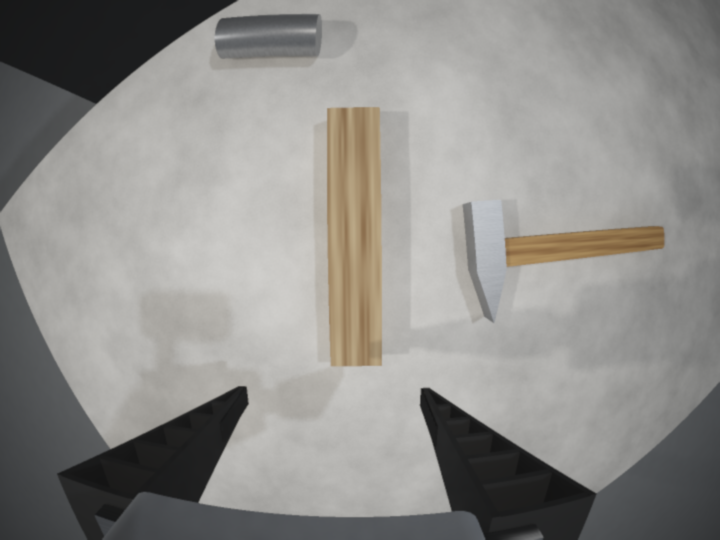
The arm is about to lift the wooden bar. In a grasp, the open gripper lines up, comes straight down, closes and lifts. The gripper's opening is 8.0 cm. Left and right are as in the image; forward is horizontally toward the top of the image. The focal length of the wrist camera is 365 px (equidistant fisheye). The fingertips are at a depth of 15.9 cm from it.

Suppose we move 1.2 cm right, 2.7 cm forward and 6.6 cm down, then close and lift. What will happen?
The fingers miss it, and close on air.
